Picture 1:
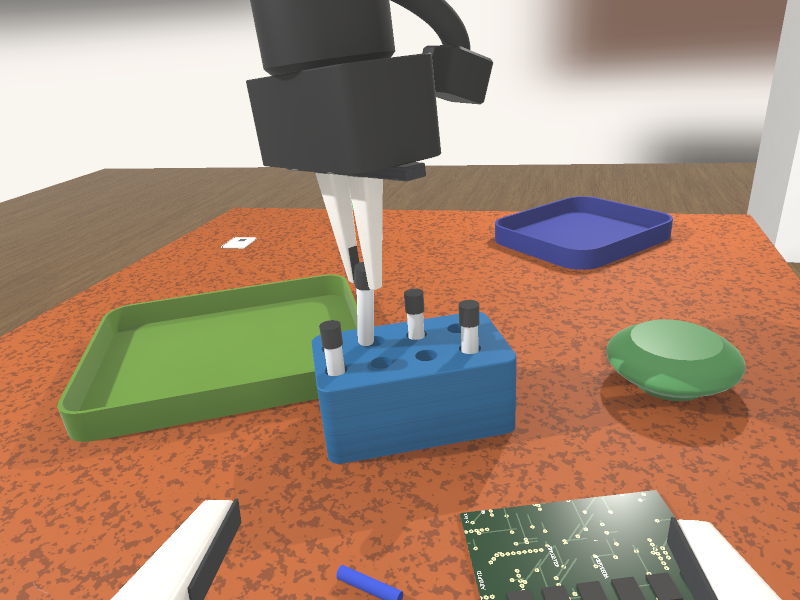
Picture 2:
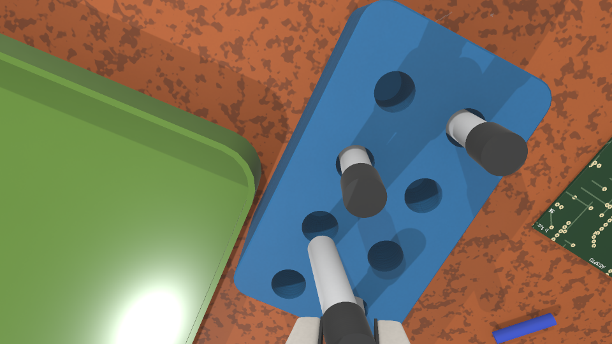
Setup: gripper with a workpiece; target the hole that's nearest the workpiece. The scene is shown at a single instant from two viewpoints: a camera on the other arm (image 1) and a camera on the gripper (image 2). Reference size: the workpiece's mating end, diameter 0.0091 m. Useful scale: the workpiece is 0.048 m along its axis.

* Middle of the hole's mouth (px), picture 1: [374, 341]
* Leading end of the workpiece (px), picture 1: [366, 341]
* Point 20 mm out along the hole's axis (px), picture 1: [371, 309]
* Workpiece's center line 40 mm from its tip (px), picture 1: [365, 279]
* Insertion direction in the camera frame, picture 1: [0.08, 0.90, 0.43]
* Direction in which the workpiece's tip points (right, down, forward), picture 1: [-0.01, 0.85, 0.52]
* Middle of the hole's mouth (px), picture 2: [320, 227]
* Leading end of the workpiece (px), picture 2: [321, 246]
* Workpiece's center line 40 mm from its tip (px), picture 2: [346, 330]
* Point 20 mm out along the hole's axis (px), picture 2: [320, 260]
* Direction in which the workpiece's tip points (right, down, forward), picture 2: [-0.13, -0.33, 0.94]
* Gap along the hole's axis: 2 mm
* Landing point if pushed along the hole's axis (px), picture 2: [321, 243]
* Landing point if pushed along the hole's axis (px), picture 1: [366, 345]

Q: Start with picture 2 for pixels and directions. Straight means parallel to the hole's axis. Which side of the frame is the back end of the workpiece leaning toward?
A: Right

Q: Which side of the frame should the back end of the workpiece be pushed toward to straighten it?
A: Left

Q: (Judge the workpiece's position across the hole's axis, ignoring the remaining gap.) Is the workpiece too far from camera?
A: Yes

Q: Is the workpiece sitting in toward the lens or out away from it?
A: out
